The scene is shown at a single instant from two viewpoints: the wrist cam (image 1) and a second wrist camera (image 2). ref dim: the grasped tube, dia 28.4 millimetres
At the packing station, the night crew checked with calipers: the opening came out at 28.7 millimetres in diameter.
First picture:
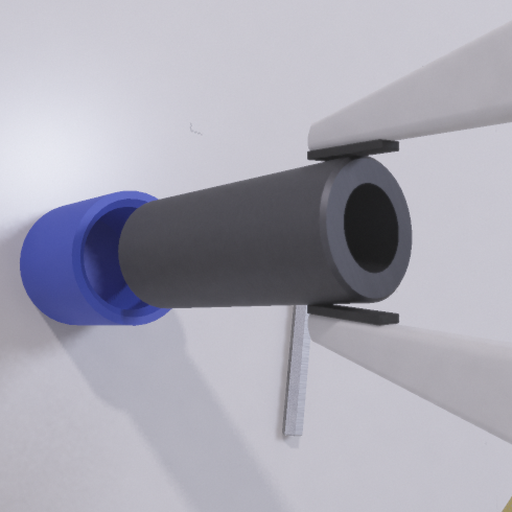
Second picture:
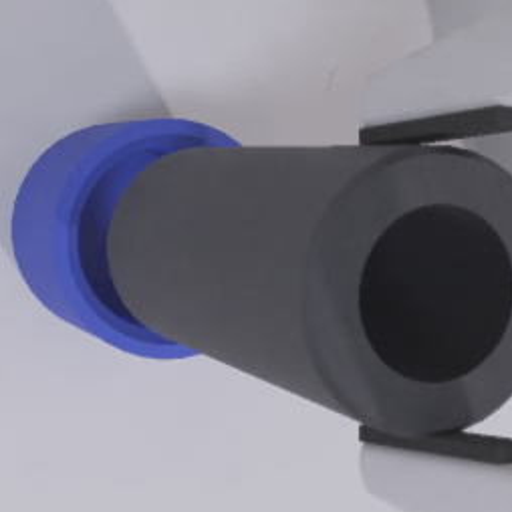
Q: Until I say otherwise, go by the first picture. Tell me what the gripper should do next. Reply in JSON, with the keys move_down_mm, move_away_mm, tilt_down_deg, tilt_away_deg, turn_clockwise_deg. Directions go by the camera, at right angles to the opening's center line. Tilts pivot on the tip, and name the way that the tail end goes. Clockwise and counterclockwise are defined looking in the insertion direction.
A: {"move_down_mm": 0.0, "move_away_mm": 0.0, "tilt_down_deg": 0, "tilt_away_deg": 0, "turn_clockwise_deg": 0}
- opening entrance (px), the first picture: [135, 257]
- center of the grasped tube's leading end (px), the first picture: [167, 253]
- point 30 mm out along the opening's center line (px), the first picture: [203, 249]
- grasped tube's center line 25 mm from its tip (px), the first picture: [229, 245]
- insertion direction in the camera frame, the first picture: [-0.73, 0.09, 0.67]
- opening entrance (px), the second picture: [172, 240]
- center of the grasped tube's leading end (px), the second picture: [204, 246]
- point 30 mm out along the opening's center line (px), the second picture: [242, 254]
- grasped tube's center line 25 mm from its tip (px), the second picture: [271, 260]
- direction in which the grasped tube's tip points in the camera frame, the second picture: [-0.45, -0.10, 0.89]
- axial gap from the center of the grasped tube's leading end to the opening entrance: 14.7 mm
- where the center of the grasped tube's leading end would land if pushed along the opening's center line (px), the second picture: [172, 240]
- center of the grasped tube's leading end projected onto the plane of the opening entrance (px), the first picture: [135, 257]
